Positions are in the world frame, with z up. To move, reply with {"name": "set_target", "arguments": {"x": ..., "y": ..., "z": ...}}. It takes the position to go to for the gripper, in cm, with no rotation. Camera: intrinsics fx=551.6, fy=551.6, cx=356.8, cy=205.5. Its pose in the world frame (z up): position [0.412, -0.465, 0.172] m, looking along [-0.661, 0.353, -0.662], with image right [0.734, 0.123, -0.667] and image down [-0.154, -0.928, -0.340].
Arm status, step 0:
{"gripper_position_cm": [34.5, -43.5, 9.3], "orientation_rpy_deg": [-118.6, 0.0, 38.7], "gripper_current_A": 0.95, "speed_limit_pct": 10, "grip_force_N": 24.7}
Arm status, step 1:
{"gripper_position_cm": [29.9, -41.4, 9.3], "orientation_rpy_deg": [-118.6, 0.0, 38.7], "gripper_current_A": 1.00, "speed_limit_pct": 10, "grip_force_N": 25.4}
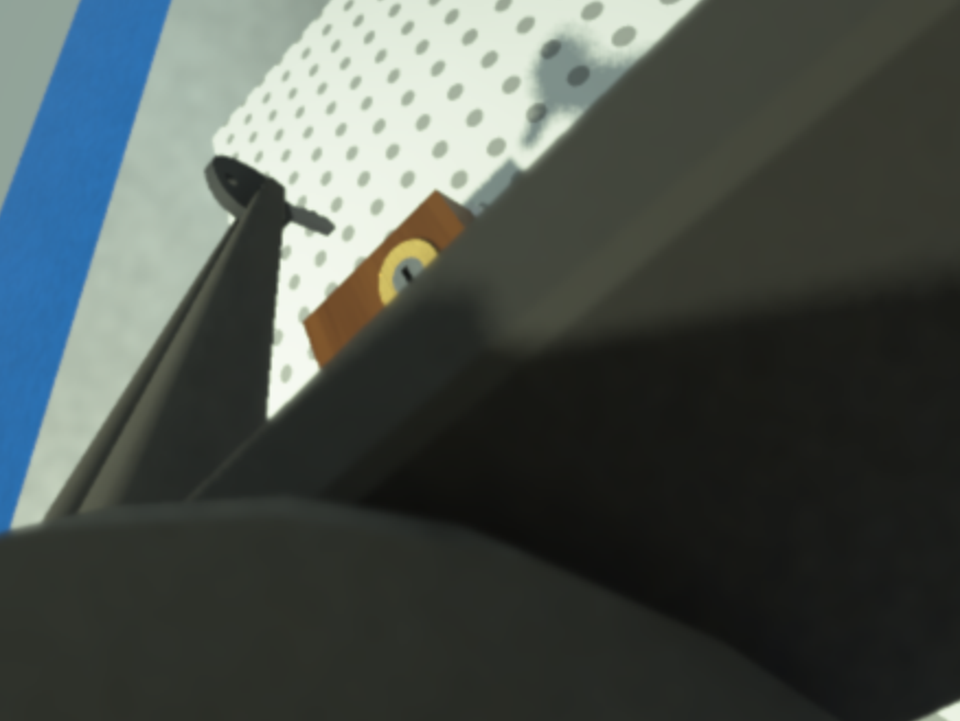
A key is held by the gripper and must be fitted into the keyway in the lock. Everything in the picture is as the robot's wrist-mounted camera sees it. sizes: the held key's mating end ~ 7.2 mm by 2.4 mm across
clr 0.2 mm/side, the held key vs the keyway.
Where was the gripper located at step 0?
[34.5, -43.5, 9.3]

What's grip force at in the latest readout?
25.4 N

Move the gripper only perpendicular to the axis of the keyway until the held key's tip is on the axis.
{"name": "set_target", "arguments": {"x": 29.9, "y": -41.8, "z": 9.3}}
